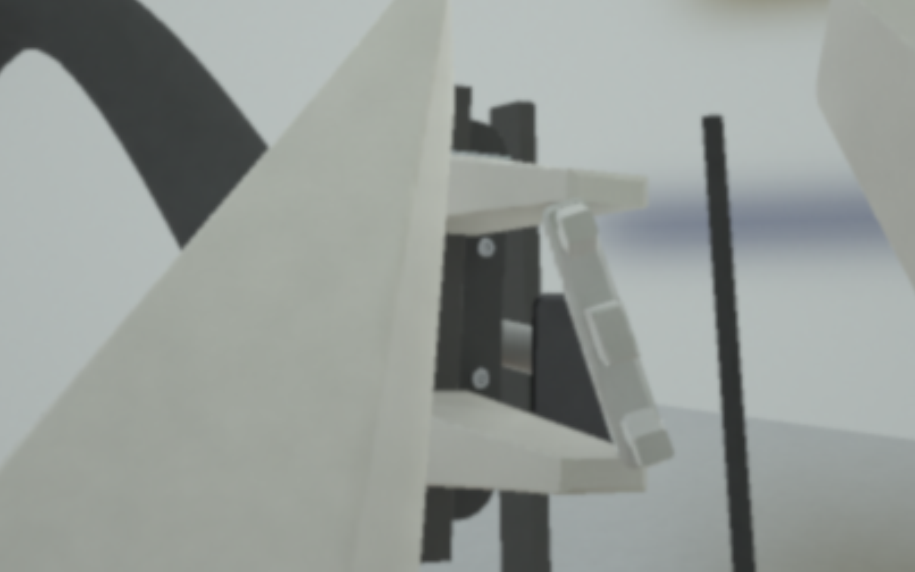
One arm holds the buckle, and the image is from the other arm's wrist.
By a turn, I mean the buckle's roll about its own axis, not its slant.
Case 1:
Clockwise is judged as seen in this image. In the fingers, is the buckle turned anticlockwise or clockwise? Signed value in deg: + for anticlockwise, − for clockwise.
19.8
